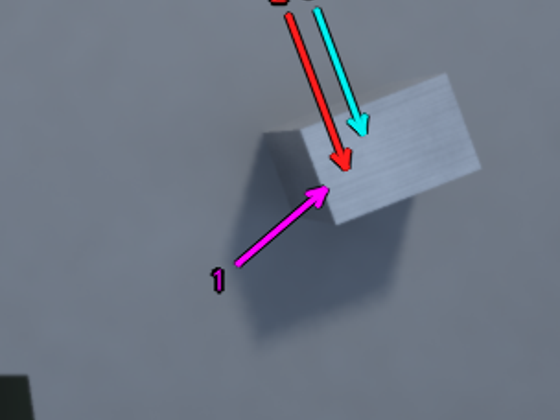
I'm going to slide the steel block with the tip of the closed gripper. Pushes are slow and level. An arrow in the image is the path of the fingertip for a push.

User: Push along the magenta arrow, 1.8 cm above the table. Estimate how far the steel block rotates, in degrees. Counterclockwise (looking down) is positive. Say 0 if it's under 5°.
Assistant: 0
